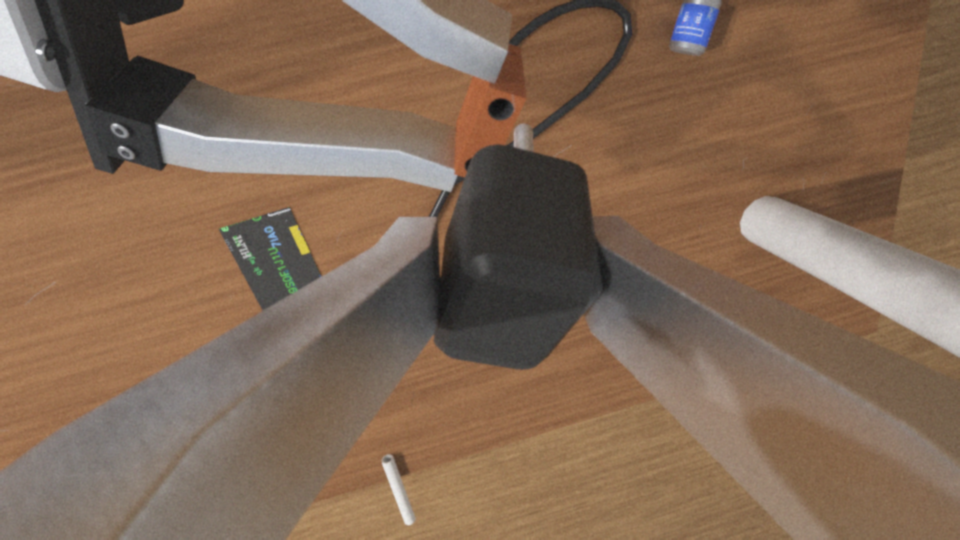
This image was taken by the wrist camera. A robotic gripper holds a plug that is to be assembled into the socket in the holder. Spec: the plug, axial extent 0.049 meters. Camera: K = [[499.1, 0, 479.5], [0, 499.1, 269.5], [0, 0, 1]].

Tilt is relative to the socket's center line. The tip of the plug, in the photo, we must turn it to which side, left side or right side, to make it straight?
left
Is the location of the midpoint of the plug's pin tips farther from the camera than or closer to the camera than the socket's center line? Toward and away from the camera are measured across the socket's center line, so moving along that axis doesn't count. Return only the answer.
farther
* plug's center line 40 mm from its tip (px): (510, 288)
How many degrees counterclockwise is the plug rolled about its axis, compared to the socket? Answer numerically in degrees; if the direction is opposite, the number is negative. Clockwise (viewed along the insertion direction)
3
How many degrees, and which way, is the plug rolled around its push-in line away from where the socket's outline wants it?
3° counterclockwise.
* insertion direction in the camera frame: [-0.01, -0.80, 0.60]
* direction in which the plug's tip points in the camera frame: [0.04, -0.79, 0.61]
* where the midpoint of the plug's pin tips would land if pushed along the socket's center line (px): (509, 143)
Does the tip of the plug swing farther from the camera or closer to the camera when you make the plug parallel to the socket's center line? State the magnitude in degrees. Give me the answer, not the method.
closer, 1 degree
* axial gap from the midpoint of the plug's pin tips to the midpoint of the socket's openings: 0.0063 m
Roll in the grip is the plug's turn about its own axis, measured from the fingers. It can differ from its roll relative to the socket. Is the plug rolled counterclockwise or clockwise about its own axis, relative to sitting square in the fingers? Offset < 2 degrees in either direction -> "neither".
clockwise
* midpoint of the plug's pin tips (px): (510, 160)
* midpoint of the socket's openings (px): (487, 139)
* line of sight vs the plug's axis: 40 degrees
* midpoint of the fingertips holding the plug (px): (508, 256)
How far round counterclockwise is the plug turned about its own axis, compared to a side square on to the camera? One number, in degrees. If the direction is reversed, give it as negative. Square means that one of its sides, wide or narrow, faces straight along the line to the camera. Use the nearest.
-18
